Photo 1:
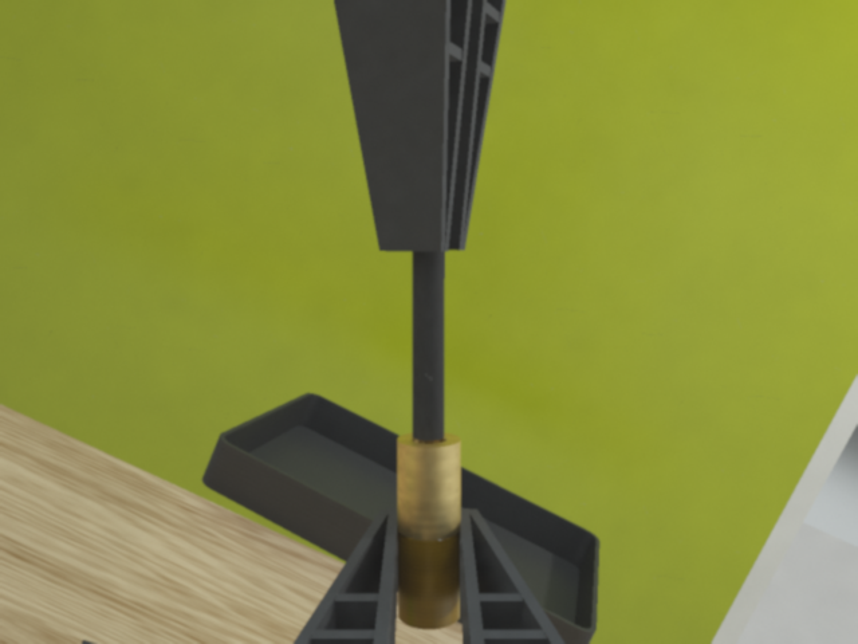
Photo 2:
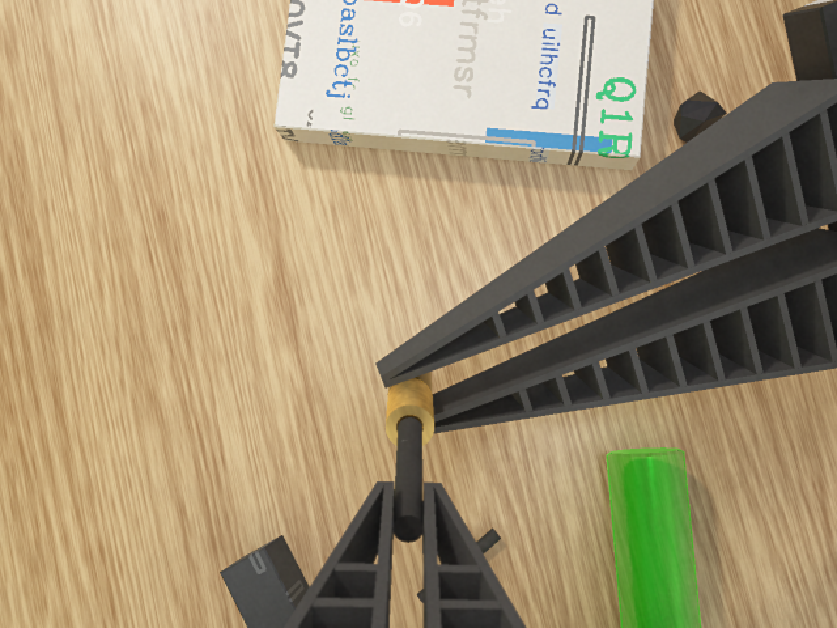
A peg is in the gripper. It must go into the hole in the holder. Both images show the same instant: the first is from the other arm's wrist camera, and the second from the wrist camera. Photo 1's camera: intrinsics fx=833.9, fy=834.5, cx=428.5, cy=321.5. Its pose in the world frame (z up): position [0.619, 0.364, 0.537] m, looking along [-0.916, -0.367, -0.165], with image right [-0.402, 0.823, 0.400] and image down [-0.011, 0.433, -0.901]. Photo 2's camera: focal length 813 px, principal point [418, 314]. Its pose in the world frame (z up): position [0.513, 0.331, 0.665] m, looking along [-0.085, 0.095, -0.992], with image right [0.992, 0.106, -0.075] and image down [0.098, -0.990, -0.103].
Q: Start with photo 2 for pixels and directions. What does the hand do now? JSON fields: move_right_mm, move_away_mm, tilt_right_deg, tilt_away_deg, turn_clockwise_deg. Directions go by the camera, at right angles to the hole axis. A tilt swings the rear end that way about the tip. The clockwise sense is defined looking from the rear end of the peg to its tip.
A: {"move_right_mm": 0.0, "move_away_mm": -0.1, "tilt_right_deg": 0, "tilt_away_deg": 0, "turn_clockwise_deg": 0}
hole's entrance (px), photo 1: [429, 439]
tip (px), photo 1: [428, 436]
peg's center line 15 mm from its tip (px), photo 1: [428, 341]
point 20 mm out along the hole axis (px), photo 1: [429, 311]
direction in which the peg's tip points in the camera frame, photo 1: [0.00, 0.99, 0.11]
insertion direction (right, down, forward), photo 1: [0.00, 0.99, 0.11]
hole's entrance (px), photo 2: [409, 427]
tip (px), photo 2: [409, 428]
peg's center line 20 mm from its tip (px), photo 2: [409, 477]
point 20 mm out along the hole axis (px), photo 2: [409, 475]
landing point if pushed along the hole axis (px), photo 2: [410, 427]
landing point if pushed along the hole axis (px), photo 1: [428, 439]
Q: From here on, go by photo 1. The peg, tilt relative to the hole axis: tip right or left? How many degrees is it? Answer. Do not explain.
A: 0°
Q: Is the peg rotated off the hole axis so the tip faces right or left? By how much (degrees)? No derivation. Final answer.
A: 0°
